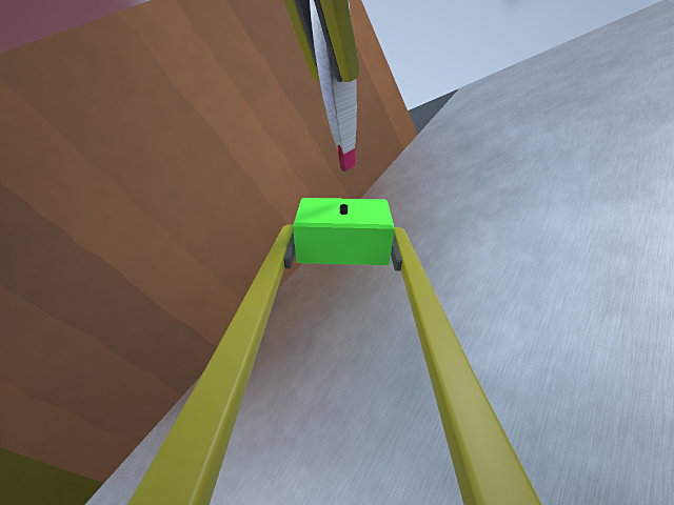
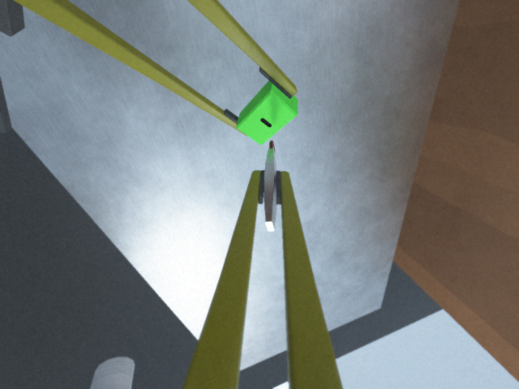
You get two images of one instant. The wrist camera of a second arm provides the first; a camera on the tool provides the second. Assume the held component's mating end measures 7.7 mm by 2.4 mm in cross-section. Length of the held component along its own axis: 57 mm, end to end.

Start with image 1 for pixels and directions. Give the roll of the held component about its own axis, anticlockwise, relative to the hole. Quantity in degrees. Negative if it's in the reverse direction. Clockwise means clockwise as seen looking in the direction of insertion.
-37

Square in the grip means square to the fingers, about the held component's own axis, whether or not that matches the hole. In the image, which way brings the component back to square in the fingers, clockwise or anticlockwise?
clockwise

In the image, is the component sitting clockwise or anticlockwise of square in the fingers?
anticlockwise

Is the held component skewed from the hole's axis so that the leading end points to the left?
No

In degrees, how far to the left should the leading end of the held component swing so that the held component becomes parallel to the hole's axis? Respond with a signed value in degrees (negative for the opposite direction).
8

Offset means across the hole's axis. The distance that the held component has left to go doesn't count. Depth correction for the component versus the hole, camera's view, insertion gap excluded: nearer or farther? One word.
nearer

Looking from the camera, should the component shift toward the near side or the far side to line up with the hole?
Near side
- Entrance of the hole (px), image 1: (343, 209)
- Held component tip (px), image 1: (348, 167)
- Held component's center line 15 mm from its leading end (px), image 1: (343, 121)
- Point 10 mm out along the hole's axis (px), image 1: (344, 181)
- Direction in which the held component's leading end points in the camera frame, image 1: [0.12, 0.77, 0.63]
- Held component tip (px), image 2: (272, 145)
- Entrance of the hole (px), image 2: (266, 122)
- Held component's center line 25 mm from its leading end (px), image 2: (271, 173)
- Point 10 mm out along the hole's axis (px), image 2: (264, 133)
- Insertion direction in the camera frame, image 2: [0.10, -0.82, 0.56]
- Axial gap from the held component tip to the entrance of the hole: 12.0 mm
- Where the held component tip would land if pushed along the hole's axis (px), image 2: (273, 131)
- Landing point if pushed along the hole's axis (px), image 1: (347, 199)
